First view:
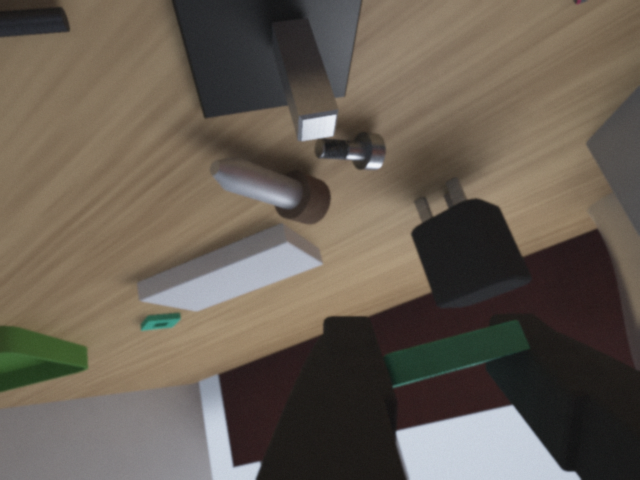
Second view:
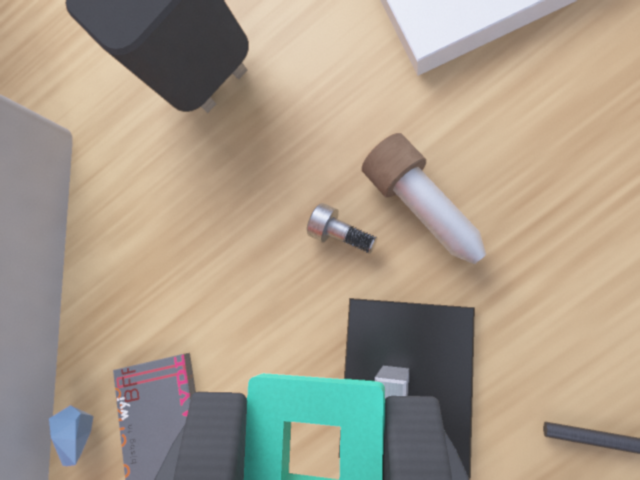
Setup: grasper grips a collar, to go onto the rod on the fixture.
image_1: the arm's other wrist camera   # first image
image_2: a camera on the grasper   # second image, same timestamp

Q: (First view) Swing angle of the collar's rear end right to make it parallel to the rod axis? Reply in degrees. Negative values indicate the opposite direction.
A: 0
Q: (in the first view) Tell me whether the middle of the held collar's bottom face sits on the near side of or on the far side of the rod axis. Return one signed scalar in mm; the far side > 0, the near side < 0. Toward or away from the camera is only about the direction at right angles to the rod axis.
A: 2.8
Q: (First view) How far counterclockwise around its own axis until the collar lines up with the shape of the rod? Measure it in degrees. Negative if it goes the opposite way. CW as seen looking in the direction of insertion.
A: -2
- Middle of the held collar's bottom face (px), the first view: [434, 346]
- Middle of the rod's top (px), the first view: [318, 128]
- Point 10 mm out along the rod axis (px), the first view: [328, 162]
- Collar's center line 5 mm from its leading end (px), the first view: [443, 371]
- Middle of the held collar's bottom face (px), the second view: [317, 446]
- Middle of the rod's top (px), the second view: [389, 395]
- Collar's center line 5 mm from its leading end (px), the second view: [310, 454]
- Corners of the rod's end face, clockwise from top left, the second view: [377, 380], [403, 384], [402, 411], [375, 407]
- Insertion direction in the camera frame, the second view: [0.23, 0.16, 0.96]
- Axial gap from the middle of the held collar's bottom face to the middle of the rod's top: 56.8 mm
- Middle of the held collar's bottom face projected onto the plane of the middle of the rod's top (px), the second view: [358, 392]
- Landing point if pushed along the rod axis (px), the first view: [355, 121]
